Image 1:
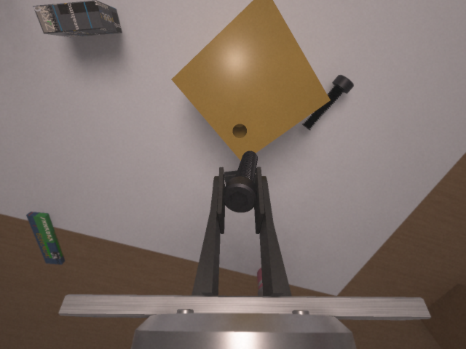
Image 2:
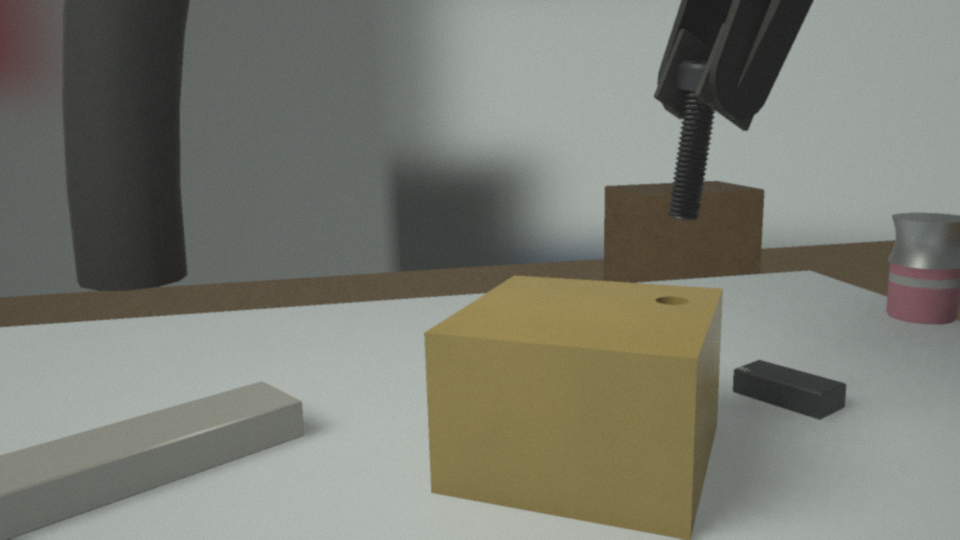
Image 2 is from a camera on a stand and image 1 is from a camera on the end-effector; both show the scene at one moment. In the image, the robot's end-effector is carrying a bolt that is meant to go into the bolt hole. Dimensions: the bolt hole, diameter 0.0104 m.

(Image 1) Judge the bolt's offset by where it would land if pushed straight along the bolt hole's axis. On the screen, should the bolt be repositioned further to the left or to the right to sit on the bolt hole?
It should be repositioned further to the left.
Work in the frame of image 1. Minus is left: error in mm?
5.0 mm
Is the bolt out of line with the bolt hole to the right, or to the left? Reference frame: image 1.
right
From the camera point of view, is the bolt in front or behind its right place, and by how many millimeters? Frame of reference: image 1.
Behind, 10.5 mm
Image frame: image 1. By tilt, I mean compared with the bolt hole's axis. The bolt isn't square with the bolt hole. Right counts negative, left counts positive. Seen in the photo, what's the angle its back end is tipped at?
9°
